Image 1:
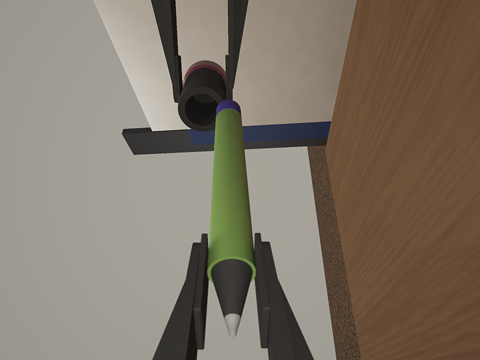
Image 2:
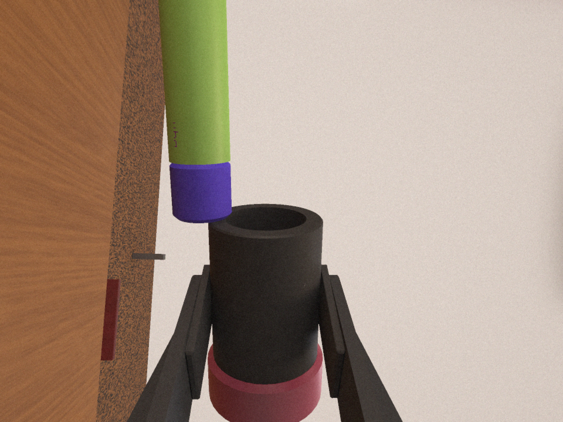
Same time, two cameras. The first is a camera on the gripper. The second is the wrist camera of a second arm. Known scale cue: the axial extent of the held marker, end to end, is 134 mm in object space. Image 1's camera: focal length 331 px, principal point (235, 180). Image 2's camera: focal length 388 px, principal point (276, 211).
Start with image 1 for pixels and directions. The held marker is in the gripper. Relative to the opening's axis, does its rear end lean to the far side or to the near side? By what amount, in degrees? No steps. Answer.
Far side, 1°
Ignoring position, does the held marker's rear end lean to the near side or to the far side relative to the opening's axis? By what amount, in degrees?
Far side, 1°
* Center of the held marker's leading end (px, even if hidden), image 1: (228, 110)
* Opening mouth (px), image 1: (201, 110)
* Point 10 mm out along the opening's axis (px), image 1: (200, 117)
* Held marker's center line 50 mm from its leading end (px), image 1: (229, 155)
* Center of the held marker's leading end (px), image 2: (202, 216)
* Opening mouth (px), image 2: (265, 217)
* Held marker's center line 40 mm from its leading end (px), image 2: (194, 36)
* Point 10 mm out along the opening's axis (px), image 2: (265, 176)
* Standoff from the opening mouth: 0.2 mm
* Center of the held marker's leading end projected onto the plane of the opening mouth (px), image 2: (202, 217)
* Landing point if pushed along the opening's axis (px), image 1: (228, 110)
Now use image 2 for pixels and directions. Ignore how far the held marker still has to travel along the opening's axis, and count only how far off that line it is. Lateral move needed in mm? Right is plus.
15.1 mm
